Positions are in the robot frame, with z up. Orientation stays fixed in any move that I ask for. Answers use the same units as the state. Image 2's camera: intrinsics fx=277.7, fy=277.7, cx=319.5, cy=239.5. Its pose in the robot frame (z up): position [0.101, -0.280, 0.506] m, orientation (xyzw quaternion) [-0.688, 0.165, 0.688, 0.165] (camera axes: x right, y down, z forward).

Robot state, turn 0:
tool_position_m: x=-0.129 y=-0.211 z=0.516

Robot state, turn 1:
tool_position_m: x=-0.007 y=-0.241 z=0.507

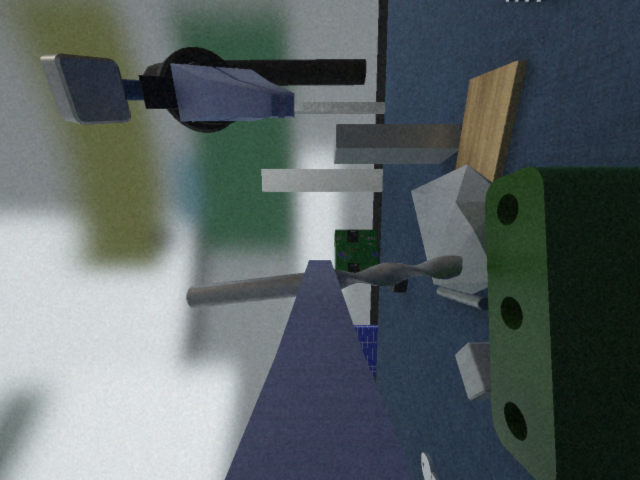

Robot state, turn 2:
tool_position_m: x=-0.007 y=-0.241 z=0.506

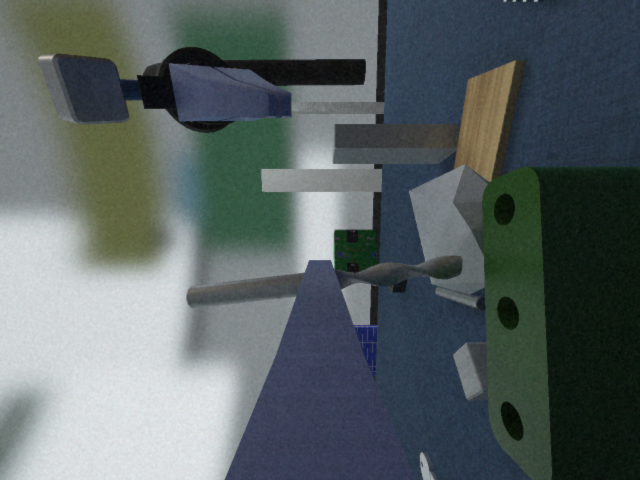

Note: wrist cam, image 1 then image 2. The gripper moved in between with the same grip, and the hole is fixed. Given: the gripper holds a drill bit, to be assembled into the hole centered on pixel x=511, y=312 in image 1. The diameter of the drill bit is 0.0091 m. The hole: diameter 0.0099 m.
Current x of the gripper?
-0.007 m
